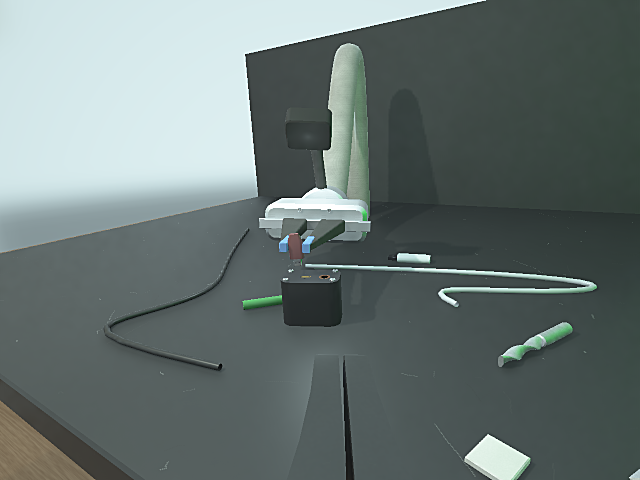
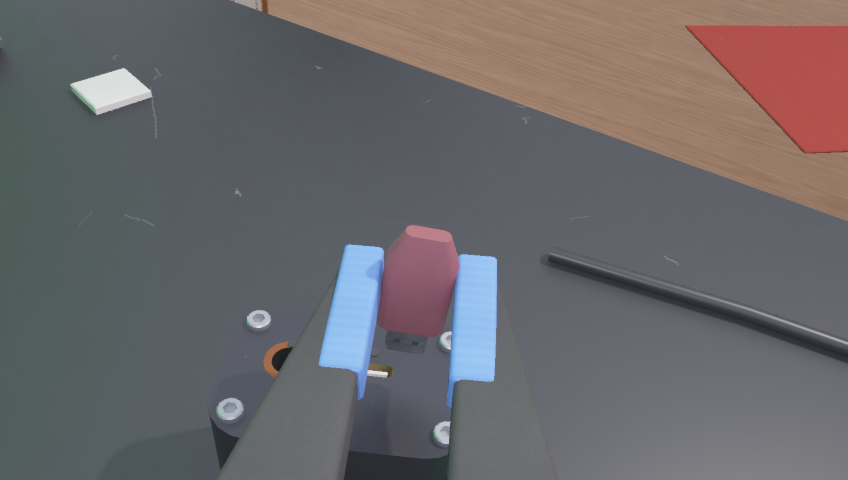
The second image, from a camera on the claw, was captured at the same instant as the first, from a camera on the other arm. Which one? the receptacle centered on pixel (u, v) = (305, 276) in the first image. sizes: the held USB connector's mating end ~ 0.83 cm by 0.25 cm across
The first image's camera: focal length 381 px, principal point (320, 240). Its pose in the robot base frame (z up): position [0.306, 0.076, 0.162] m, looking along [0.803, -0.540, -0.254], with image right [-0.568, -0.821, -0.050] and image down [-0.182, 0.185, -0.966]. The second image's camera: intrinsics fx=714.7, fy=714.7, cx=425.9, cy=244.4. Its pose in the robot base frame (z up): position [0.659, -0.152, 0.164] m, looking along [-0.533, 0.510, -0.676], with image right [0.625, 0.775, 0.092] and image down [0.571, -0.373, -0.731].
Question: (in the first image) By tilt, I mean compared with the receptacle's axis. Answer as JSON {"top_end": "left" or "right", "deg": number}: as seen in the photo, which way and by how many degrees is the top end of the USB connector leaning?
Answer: {"top_end": "left", "deg": 4}

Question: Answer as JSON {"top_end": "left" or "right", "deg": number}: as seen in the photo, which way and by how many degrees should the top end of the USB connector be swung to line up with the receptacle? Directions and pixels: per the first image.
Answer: {"top_end": "right", "deg": 4}

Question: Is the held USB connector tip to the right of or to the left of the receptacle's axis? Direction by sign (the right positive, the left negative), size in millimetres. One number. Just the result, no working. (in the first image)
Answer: -5.8

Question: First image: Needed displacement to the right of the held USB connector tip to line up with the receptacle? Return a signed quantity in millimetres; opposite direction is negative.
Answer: 5.8

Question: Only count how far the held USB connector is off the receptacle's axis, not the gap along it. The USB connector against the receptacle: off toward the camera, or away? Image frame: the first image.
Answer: away

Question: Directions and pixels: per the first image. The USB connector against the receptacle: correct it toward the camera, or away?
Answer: toward the camera

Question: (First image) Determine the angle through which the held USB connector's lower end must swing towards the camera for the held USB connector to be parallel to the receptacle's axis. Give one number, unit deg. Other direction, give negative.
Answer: 1

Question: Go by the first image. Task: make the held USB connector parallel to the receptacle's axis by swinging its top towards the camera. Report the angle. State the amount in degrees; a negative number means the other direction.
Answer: -1
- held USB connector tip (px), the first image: (298, 265)
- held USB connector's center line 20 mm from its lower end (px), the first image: (295, 244)
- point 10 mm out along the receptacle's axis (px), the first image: (304, 266)
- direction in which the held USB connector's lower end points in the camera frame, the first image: [0.12, 0.96, 0.27]
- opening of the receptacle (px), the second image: (371, 369)
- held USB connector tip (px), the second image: (404, 347)
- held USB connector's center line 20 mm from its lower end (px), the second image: (419, 276)
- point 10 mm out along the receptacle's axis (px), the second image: (373, 339)
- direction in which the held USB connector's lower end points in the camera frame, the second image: [-0.16, 0.74, 0.65]
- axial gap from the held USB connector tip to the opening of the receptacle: 10.2 mm
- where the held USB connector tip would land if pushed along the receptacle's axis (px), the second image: (400, 379)
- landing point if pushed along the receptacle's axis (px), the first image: (299, 276)

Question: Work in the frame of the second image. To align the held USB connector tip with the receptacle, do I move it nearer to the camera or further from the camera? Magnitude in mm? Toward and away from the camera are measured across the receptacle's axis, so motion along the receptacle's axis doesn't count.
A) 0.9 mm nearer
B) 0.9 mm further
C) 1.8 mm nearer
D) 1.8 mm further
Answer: D

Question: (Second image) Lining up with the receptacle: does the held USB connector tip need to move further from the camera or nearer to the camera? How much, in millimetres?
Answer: 1.8 mm further

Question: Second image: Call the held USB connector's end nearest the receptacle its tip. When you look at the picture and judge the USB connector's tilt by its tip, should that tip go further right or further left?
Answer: The tip should go further right.
